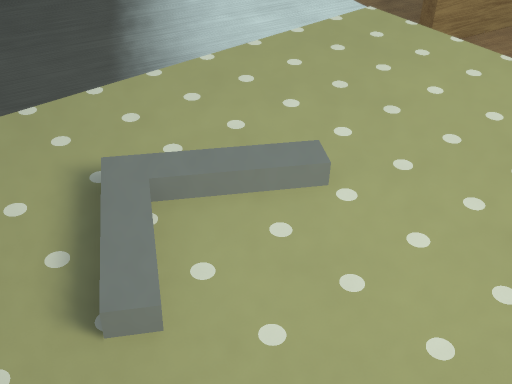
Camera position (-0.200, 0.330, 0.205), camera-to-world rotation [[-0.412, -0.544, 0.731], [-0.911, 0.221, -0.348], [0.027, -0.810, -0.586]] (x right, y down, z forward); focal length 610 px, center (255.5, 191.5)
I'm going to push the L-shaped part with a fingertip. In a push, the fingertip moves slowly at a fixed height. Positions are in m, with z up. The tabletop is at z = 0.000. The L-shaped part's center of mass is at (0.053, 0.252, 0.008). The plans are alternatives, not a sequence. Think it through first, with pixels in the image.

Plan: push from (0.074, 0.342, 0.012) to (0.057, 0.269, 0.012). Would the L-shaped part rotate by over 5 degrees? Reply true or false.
Center of mass: (183, 201)
Path: (1, 213) to (150, 199)
Looking along the push, its line passes 0.001 m right of the center of mass.
That leaves almost no lever to turn it.
Answer: false

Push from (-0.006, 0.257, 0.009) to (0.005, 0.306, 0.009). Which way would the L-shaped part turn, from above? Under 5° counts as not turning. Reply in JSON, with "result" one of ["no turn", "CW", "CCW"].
Center of mass: (183, 201)
Path: (215, 273) to (103, 286)
Looking along the push, its line passes 0.059 m left of the center of mass.
Pushing on the left turns it clockwise.
Answer: {"result": "CW"}

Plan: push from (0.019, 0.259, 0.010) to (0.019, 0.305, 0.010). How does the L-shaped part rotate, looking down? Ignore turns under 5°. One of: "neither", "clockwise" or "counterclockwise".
Center of mass: (183, 201)
Path: (191, 239) to (98, 263)
Looking along the push, its line passes 0.034 m left of the center of mass.
Pushing on the left turns it clockwise.
Answer: clockwise

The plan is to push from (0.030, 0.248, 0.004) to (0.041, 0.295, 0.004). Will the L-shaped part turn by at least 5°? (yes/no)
Center of mass: (183, 201)
Path: (205, 230) to (109, 239)
Looking along the push, its line passes 0.022 m left of the center of mass.
Pushing on the left turns it clockwise.
Answer: yes

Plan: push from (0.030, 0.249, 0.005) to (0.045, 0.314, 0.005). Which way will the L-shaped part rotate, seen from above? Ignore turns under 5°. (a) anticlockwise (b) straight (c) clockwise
Center of mass: (183, 201)
Path: (203, 228) to (69, 242)
Looking along the push, its line passes 0.022 m left of the center of mass.
Pushing on the left turns it clockwise.
Answer: c
